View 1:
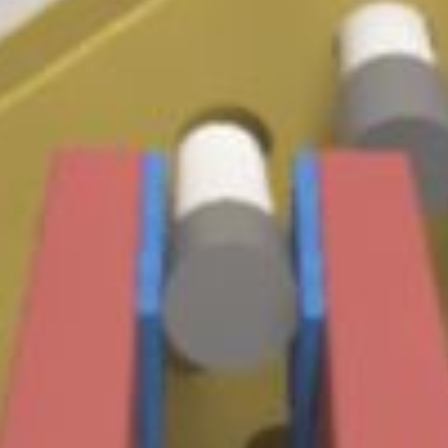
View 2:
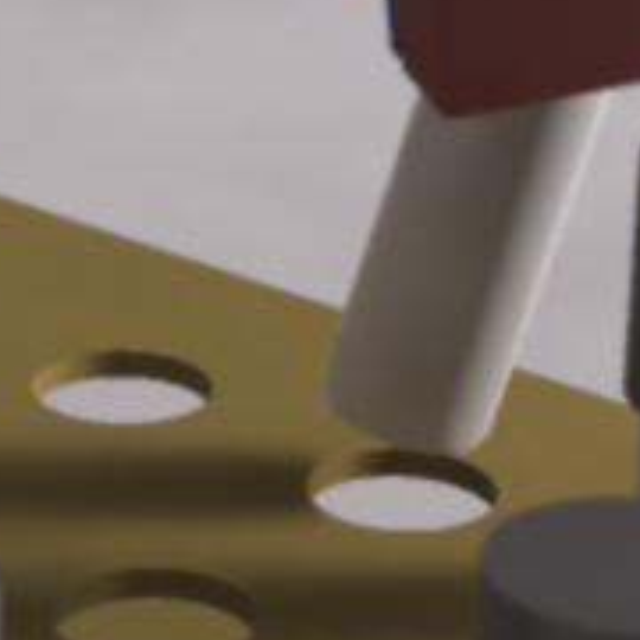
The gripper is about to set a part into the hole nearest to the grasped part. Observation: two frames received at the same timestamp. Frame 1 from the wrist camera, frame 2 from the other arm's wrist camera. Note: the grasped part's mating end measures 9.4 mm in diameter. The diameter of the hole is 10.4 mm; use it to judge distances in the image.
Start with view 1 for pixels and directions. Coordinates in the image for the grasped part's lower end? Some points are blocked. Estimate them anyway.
(219, 165)
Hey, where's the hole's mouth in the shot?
(225, 146)
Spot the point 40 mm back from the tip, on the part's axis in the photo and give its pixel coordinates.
(230, 297)
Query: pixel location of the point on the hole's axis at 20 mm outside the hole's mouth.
(225, 251)
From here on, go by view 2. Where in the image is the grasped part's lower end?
(399, 418)
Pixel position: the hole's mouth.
(401, 488)
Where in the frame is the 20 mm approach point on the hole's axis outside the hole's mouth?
(418, 137)
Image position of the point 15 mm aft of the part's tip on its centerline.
(489, 163)
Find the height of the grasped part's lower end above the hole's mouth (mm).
3.8 mm
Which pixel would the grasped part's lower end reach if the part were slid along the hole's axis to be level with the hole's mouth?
(396, 483)
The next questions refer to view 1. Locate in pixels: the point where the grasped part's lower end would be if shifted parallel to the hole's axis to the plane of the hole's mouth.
(219, 147)
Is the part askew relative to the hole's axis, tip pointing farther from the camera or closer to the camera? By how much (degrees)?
Farther, 16 deg
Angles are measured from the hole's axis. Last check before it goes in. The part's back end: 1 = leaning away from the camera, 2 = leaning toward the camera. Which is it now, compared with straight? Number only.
2
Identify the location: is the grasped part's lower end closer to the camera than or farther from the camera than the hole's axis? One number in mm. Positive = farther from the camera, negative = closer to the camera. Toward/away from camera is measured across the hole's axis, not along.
0.1
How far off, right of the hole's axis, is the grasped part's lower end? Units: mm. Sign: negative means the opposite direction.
-0.6
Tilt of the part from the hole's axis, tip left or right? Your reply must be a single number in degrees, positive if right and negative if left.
-1
